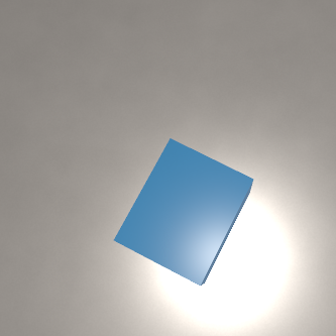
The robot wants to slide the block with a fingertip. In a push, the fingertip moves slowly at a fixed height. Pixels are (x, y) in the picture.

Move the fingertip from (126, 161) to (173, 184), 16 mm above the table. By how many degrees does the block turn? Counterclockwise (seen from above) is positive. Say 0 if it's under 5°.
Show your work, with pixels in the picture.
In the picture, it goes mostly right.
The center of mass is at (188, 214).
The push's line passes above the center of mass.
Pushing right, above the center of mass, turns it clockwise.
Answer: -16
